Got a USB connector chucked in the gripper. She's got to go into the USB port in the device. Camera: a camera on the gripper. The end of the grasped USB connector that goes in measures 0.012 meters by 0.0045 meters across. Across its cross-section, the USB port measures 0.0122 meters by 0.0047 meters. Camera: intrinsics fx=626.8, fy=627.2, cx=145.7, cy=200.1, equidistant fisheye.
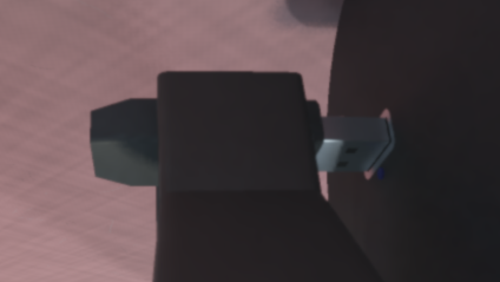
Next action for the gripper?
It's lined up and straight, so guide it straight in.

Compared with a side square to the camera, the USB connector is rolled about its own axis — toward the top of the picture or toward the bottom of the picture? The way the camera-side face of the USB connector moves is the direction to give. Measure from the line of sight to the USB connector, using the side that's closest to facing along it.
up

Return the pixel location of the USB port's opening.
(377, 145)

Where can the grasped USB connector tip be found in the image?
(376, 145)

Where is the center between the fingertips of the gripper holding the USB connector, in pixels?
(220, 127)

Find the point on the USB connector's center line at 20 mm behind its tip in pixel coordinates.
(261, 144)

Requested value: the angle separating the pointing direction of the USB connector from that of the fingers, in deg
90

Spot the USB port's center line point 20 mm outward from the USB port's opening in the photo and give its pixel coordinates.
(262, 144)

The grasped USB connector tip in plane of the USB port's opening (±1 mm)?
yes

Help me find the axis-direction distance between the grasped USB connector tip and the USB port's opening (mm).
0

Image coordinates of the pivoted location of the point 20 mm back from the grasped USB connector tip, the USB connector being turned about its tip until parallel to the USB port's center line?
(261, 144)

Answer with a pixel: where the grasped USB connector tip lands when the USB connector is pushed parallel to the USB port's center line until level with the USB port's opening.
(376, 145)

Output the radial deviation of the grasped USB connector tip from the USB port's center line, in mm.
0

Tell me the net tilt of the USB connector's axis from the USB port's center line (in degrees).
0
